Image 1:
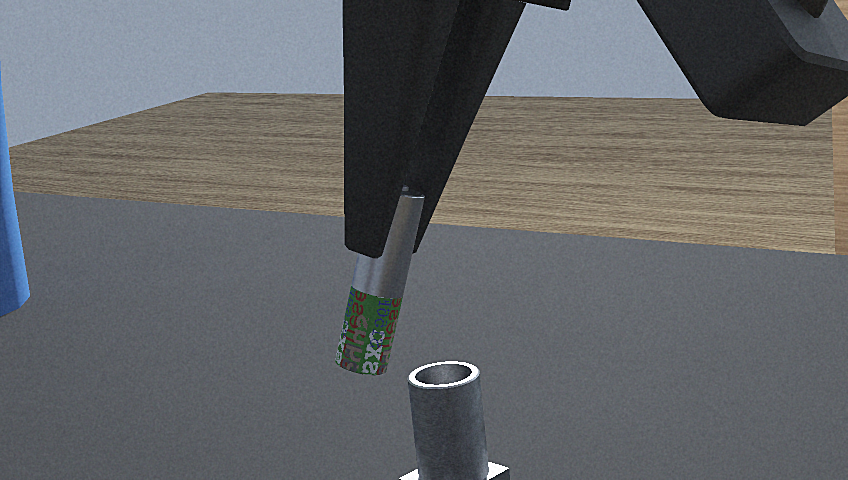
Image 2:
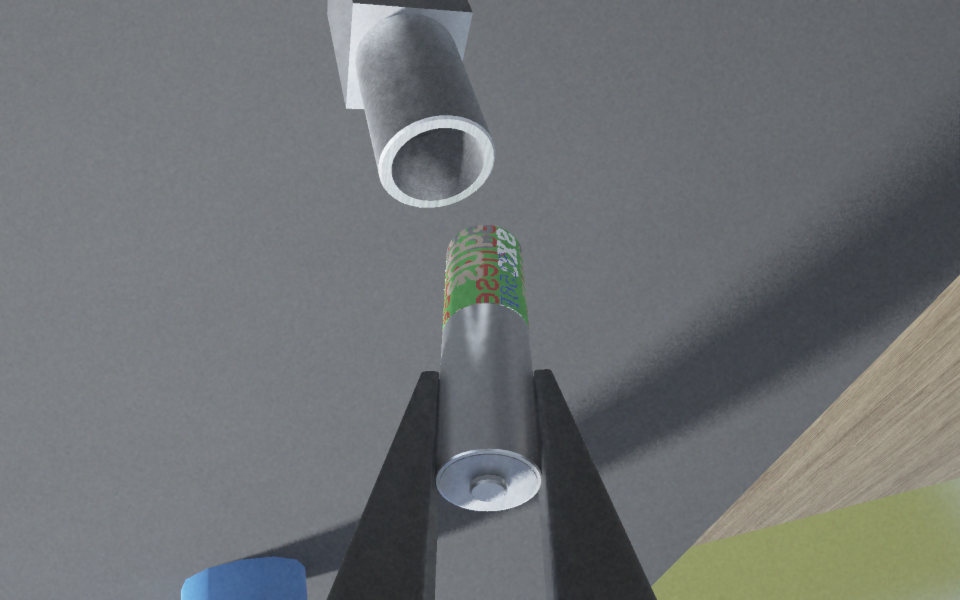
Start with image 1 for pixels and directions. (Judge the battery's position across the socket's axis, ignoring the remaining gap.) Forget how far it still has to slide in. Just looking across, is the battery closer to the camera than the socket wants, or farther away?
farther away
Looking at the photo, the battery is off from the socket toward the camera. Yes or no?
No
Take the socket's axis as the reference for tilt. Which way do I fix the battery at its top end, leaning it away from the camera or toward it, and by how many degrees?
Toward the camera, 3°
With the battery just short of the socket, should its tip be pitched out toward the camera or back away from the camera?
Back away from the camera
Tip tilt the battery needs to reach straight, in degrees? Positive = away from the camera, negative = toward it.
+3°
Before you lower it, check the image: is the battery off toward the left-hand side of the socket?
Yes
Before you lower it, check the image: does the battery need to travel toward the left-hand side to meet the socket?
No
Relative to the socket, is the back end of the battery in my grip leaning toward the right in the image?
Yes
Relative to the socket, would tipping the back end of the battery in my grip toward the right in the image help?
No
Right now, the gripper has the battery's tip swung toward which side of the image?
Left
